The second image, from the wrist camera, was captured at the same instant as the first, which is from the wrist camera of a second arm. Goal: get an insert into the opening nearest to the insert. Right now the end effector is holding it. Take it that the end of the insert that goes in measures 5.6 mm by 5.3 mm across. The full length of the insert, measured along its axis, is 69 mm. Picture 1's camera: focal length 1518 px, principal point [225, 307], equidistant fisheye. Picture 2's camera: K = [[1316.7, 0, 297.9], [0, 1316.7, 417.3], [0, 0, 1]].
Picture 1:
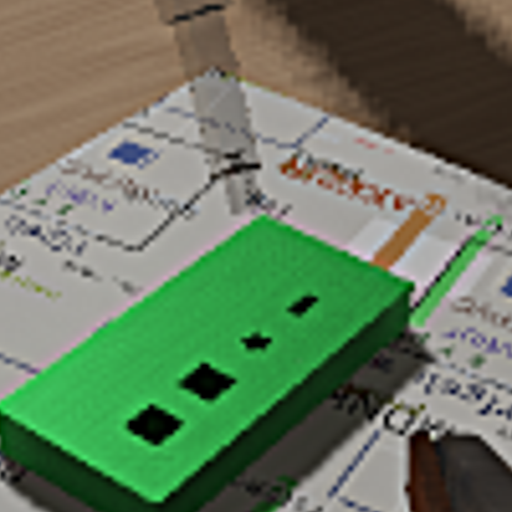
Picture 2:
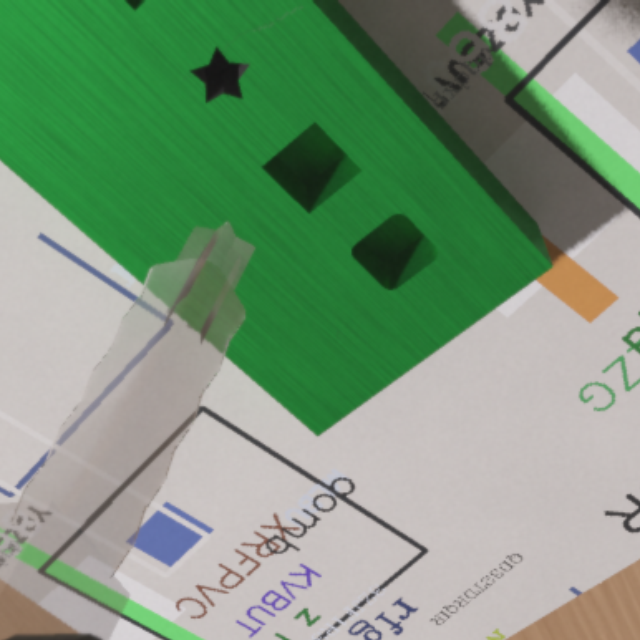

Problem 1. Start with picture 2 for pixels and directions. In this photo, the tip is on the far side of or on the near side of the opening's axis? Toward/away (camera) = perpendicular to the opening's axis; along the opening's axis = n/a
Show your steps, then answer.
Picture 2: tip at [224, 243], opening at [221, 77]
Picture 1: tip at [246, 210], opening at [256, 342]
Let g be the gap along the axis, d the offset away from picture 2's camera, and s the offset to the right in picture 2
s ≈ 0.8 mm
In picture 2 it looks 14.1 mm out along the axis: 0.39 g + 0.92 d - 0.01 s = 14.1
In picture 1 it looks 22.0 mm out along the axis: 0.78 g - 0.1 d - 0.62 s = 22.0
Solving: g = 29.2 mm, d = 2.9 mm
So: far side

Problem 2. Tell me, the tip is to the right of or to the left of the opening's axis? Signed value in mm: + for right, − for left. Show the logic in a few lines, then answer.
Tip at [224, 243], opening at [221, 77]
Gap along the axis ≈ 29.3 mm
Pushed straight in, it lands at [227, 104]
Its miss has a component of 7.7 px right
Scale that way ≈ 9.57 px/mm
Offset = 7.7 / 9.57 = 0.8 mm
So: 0.8

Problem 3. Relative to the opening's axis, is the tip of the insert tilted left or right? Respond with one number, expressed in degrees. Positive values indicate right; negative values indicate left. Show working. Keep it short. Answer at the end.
Tip at [224, 243]
30 mm back along its center line: [85, 505]
If it were straight, that would be at [219, 458]
The difference has a component of 137.1 px left
At about 14.03 px/mm, that's 137.1 / 14.03 = 9.8 mm
Its tail end leans asin(9.8 / 30) = 19° that way, so its tip points right
So: 19

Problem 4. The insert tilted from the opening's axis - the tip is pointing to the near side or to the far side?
near side

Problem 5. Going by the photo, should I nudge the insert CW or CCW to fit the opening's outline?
Nudge it 17° CCW.

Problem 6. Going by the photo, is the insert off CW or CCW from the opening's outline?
It's off 17° CW.
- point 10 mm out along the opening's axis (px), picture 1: [258, 298]
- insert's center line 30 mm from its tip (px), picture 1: [202, 37]
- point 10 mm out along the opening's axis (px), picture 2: [219, 117]
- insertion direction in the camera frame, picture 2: [-0.03, -0.60, 0.80]
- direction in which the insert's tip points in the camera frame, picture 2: [0.31, -0.73, 0.61]
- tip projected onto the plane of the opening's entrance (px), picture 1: [240, 346]
